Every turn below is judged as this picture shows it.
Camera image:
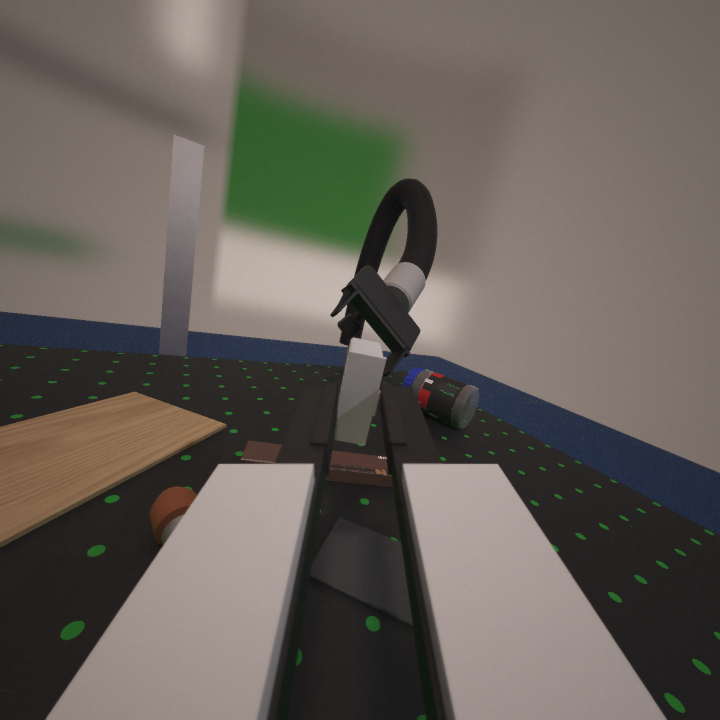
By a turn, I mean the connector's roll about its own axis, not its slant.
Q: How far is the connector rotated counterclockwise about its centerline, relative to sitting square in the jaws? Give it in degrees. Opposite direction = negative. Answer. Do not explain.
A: -12
